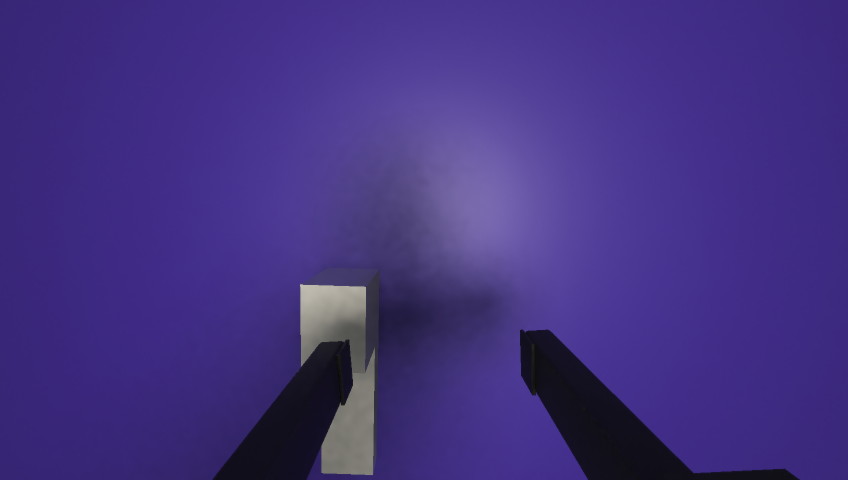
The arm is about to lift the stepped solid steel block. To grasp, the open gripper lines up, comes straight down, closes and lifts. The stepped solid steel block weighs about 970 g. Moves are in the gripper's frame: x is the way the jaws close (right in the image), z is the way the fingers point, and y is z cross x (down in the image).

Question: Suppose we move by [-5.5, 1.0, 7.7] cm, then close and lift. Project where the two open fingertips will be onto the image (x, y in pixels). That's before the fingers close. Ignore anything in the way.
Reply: [299, 323] and [404, 317]

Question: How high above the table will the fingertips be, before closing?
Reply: 0.5 cm

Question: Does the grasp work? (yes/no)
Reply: yes
